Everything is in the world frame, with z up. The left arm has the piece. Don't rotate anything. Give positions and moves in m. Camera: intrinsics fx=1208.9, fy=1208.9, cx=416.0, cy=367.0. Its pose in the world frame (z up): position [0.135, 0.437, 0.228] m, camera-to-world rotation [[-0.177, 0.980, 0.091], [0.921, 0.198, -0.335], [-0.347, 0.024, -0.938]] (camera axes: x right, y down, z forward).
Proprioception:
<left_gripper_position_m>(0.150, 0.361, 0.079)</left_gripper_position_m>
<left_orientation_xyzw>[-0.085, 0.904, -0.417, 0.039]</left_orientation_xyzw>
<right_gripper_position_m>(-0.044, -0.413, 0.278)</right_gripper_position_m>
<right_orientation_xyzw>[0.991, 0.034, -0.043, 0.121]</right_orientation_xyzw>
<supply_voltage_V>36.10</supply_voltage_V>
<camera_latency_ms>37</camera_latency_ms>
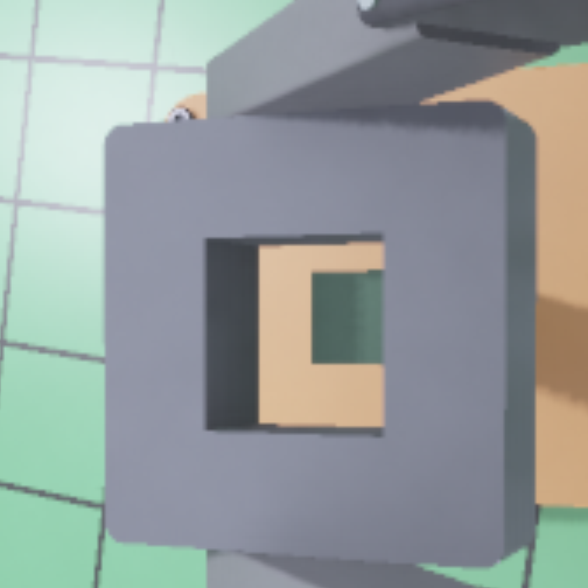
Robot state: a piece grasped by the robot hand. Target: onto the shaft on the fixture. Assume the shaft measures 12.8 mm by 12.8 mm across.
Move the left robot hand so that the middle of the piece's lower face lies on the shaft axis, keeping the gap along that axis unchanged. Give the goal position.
(0.147, 0.362, 0.079)
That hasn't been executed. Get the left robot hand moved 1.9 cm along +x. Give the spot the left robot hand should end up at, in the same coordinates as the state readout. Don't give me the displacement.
(0.169, 0.361, 0.079)
